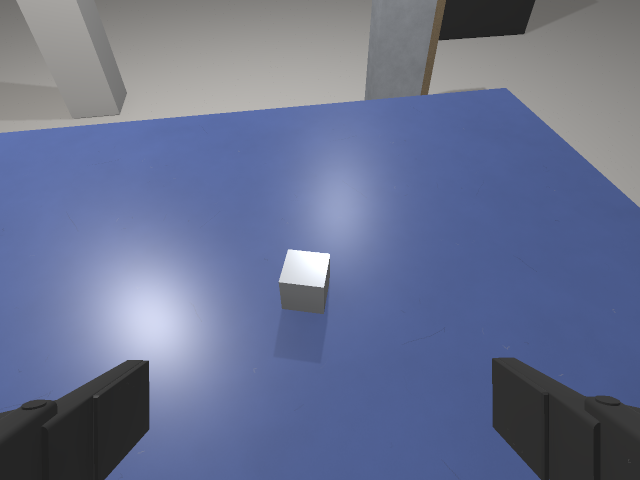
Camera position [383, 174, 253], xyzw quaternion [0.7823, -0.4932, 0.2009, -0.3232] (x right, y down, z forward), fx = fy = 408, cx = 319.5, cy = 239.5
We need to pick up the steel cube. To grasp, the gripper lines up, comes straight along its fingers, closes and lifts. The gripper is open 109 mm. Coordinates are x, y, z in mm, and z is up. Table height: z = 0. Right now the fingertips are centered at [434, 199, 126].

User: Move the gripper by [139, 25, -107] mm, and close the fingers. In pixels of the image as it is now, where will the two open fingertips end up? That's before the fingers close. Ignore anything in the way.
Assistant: [298, 278] and [446, 277]

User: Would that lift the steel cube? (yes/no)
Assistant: no

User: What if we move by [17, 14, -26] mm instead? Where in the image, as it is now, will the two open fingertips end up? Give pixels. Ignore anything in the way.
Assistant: [172, 369] and [443, 367]

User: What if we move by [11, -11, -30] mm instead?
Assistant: [217, 415] and [504, 413]

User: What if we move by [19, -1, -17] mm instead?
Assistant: [200, 371] and [489, 369]

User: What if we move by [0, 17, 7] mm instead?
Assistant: [101, 362] and [441, 359]
